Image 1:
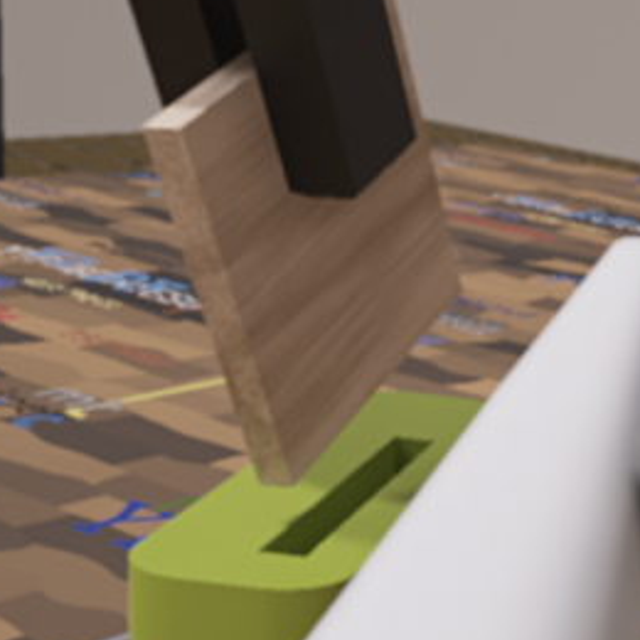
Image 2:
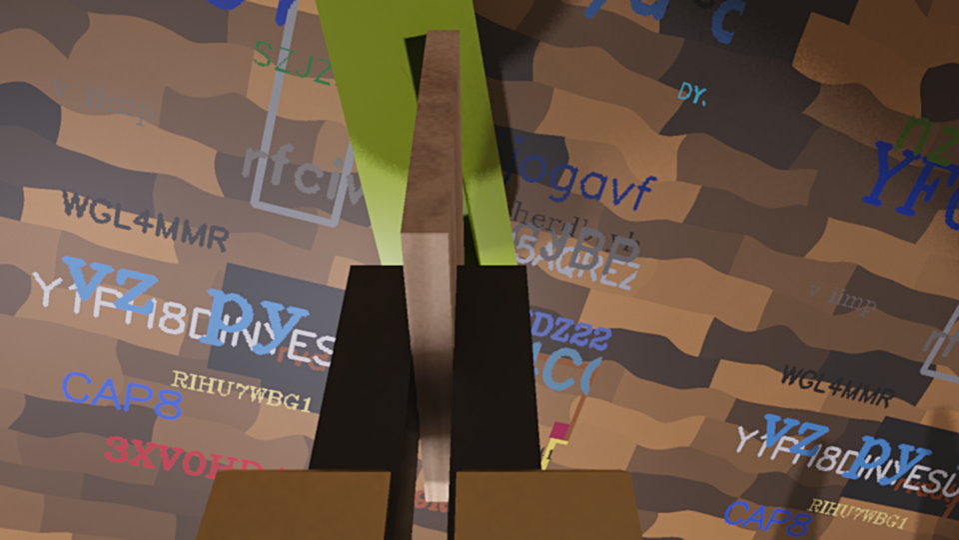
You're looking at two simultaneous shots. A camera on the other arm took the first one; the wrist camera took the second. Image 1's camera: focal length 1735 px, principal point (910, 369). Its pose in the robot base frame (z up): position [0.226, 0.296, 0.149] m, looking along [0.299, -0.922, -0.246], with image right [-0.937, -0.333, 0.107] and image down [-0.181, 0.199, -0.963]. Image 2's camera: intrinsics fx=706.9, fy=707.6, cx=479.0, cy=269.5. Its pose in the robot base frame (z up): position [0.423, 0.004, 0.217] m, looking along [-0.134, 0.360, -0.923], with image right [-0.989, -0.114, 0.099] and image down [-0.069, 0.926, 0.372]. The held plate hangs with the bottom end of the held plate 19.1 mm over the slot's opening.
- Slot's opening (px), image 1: (355, 490)
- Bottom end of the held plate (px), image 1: (369, 380)
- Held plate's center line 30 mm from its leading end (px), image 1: (328, 232)
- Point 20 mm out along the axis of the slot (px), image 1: (358, 382)
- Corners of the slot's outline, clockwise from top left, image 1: (257, 551), (396, 435), (434, 440), (305, 556)
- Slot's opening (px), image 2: (447, 170)
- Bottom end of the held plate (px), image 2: (448, 168)
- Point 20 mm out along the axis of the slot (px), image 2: (452, 191)
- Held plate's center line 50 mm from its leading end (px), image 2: (438, 328)
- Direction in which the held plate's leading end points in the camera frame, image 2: [0.00, -0.66, 0.75]
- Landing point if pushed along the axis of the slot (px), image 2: (443, 150)
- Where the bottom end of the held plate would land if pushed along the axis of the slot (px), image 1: (366, 481)
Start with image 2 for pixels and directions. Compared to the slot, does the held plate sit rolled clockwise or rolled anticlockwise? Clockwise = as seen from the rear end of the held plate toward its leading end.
Clockwise
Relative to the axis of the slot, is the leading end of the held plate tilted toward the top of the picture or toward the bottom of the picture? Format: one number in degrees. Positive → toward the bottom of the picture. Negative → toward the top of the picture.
-20
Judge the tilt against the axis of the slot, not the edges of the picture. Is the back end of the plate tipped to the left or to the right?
left
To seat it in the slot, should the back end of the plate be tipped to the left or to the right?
right
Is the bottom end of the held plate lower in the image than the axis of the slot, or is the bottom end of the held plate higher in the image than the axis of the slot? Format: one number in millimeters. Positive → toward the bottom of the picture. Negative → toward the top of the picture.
-5.0
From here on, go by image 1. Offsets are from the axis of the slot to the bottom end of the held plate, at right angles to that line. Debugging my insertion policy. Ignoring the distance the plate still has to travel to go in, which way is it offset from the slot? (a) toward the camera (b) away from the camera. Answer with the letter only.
b
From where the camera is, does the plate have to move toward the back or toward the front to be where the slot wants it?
front
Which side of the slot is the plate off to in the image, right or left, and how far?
Right, 1.8 mm
